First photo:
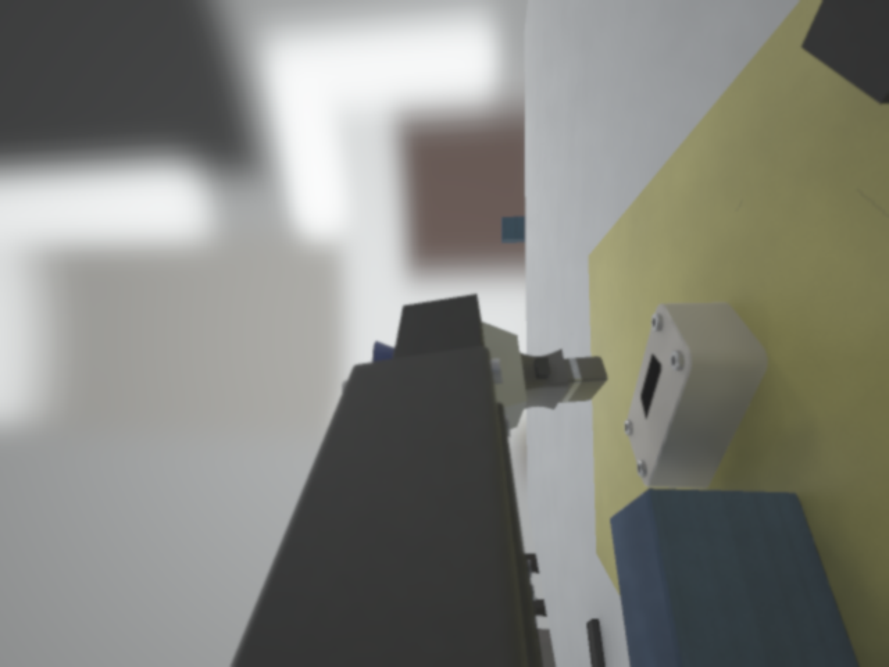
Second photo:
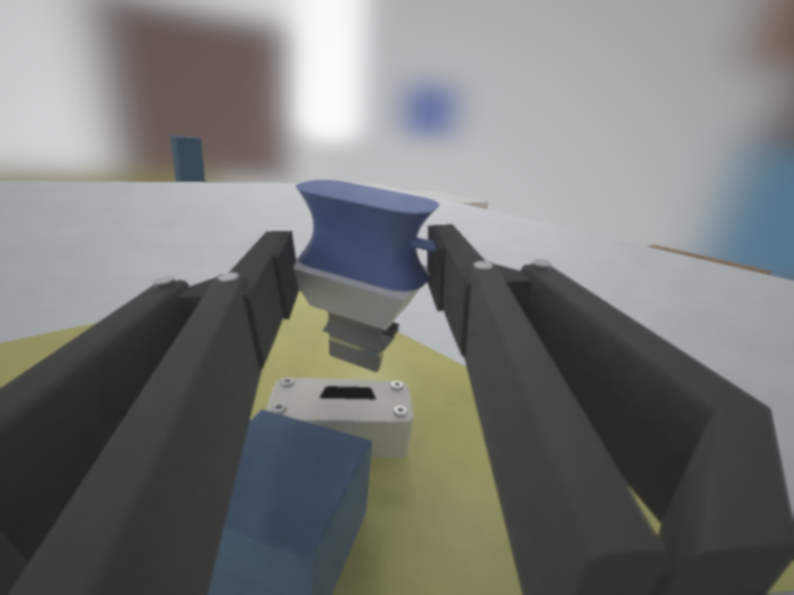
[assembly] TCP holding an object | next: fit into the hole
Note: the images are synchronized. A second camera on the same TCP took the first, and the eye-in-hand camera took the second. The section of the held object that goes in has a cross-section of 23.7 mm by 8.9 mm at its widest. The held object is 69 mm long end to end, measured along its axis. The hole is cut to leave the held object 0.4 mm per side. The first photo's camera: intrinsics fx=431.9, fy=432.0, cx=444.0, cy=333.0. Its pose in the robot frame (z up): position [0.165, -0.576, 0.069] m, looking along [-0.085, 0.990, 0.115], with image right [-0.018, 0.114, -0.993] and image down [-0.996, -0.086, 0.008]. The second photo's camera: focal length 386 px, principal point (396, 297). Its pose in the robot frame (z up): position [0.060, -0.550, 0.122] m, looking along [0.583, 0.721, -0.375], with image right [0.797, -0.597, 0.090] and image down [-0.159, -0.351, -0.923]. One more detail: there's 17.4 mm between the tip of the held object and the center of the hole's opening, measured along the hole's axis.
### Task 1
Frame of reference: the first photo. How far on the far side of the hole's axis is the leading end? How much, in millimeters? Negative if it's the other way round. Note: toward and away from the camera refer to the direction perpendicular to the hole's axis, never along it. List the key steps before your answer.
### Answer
The first photo: leading end at (596, 378), hole at (649, 385)
The second photo: leading end at (357, 358), hole at (348, 392)
Let g be the gap along the axis, d the offset away from the first photo's camera, and s the offset downward in the first photo
s ≈ -2.1 mm
In the first photo it looks 15.8 mm out along the axis: 0.95 g + 0.32 d = 15.8
In the second photo it looks 3.1 mm across the axis (right is positive): -0.68 d - 0.73 s = 3.1
Solving: g = 17.4 mm, d = -2.3 mm
So: -2.3
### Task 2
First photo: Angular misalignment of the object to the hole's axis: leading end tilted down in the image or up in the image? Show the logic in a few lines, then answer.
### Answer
Leading end at (596, 378)
30 mm back along its center line: (504, 384)
If it were straight, that would be at (503, 378)
The difference has a component of 6.9 px down in the image
At about 3.02 px/mm, that's 6.9 / 3.02 = 2.3 mm
Its back end leans asin(2.3 / 30) = 4° that way, so its leading end points up in the image
So: Up
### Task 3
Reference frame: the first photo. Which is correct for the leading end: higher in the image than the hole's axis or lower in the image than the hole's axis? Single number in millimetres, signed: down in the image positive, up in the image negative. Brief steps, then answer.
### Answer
Leading end at (596, 378), hole at (649, 385)
Gap along the axis ≈ 17.4 mm
Pushed straight in, it lands at (651, 378)
Its miss has a component of 6.5 px up in the image
Scale that way ≈ 3.09 px/mm
Offset = 6.5 / 3.09 = 2.1 mm
So: -2.1
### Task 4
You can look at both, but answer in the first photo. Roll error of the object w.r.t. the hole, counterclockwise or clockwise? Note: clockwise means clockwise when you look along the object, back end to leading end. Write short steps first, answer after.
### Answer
Across its leading end, its midline runs from (593, 366) to (598, 390)
Matched to the hole, that would run from (592, 369) to (600, 387)
So it's rolled about 28° clockwise
So: Clockwise
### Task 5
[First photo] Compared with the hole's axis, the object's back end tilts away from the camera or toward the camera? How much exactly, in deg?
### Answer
Toward, 4°
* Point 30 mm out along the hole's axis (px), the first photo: (556, 384)
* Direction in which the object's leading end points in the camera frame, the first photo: [1.00, -0.08, -0.04]
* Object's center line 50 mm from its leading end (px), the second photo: (363, 247)
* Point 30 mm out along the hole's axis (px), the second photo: (351, 331)
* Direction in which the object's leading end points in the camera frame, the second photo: [-0.09, 0.88, 0.47]
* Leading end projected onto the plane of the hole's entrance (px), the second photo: (355, 393)
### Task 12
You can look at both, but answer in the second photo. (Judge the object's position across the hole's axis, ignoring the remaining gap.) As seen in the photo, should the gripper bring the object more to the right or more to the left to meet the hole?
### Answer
It should bring it more to the left.
